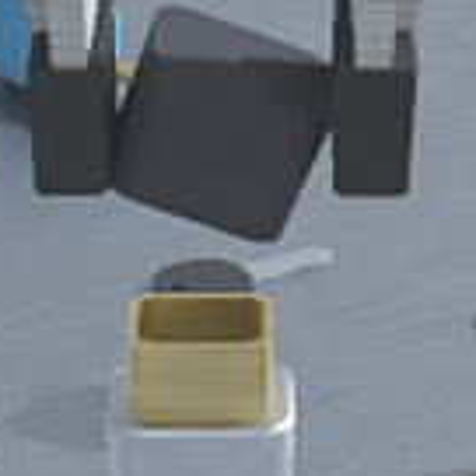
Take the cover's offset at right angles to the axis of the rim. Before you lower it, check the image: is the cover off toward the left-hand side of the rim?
Yes
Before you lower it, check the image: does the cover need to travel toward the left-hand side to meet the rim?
No
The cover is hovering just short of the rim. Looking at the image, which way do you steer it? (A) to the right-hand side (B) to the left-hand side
A
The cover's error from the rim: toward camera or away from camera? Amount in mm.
Away from camera, 4 mm.
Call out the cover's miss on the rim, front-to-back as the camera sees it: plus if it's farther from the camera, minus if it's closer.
+4 mm
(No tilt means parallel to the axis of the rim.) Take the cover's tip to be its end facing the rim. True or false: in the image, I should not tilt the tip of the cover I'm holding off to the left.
True
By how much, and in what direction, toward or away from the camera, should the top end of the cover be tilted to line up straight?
4° away from the camera
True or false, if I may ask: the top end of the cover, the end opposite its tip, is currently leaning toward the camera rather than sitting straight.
True
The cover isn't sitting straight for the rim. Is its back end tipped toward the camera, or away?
Toward
